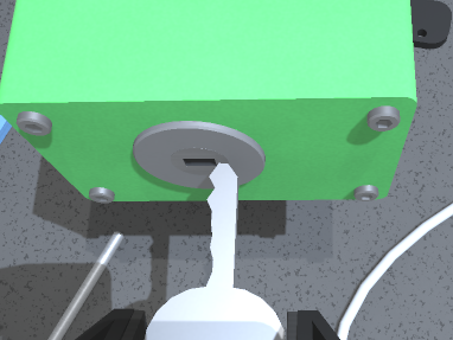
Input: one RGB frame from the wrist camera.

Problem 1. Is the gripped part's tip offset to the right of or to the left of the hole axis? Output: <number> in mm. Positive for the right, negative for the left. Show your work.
Leading end at (224, 165), hole at (200, 162)
Gap along the axis ≈ 0.2 mm
Pushed straight in, it lands at (224, 164)
Its miss has a component of 24.3 px to the right
Scale that way ≈ 4.78 px/mm
Offset = 24.3 / 4.78 = 5.1 mm
Final answer: 5.1

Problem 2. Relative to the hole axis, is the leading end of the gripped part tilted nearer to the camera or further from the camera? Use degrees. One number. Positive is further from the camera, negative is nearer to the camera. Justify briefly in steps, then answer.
If it were straight, the gripped part would be seen about 63° from end-on
It's seen about 67° from end-on
Its tail end leans 67 - 63 = 4° further from the camera, so its leading end points nearer to the camera
Final answer: -4

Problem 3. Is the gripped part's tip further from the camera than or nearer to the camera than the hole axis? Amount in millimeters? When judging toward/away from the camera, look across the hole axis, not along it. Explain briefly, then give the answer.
Leading end at (224, 165), hole at (200, 162)
Gap along the axis ≈ 0.2 mm
Pushed straight in, it lands at (224, 164)
Its miss has a component of 0.5 px further from the camera
Scale that way ≈ 2.19 px/mm
Offset = 0.5 / 2.19 = 0.2 mm
Final answer: further, 0.2 mm
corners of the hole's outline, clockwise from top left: (182, 158), (214, 158), (217, 165), (186, 165)
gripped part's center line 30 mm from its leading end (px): (217, 305)
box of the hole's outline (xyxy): [182, 158, 217, 165]
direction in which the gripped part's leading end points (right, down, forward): [0.01, -0.98, 0.22]
